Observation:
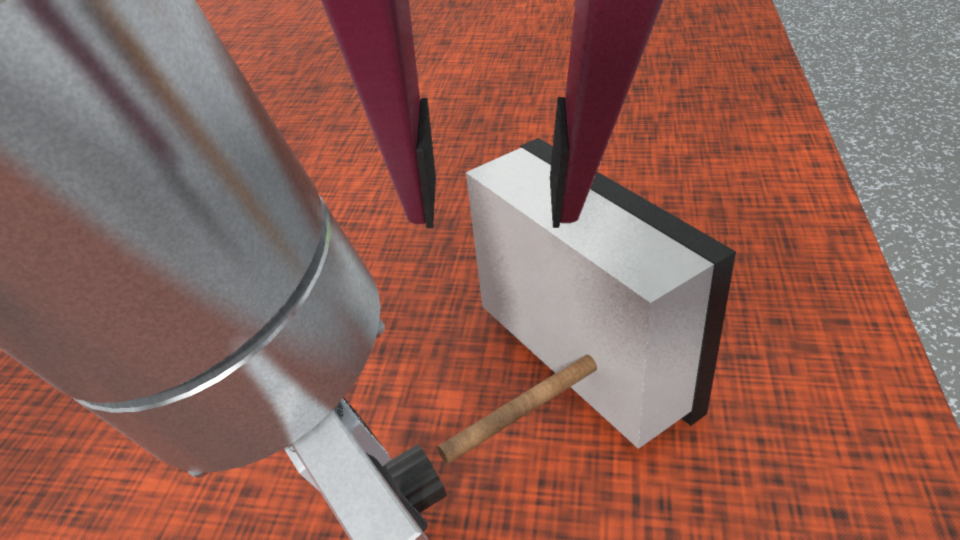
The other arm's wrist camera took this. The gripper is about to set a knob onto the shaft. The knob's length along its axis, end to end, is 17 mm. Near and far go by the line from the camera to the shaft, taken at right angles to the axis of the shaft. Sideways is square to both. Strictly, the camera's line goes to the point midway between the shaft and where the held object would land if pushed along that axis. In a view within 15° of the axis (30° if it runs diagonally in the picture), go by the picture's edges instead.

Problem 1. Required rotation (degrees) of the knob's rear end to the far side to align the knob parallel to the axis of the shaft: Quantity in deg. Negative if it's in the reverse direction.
-7
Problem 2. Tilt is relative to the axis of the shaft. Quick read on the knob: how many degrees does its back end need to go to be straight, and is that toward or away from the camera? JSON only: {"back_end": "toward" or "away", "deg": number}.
{"back_end": "toward", "deg": 7}
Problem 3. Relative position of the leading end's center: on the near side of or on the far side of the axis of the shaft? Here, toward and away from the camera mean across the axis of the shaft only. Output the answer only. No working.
Far side
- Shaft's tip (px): [442, 455]
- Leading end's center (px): [432, 469]
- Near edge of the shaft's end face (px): [444, 453]
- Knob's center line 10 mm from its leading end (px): [402, 487]
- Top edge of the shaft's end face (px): [437, 446]
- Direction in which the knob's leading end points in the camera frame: [0.85, -0.46, 0.28]
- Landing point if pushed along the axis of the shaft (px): [441, 464]
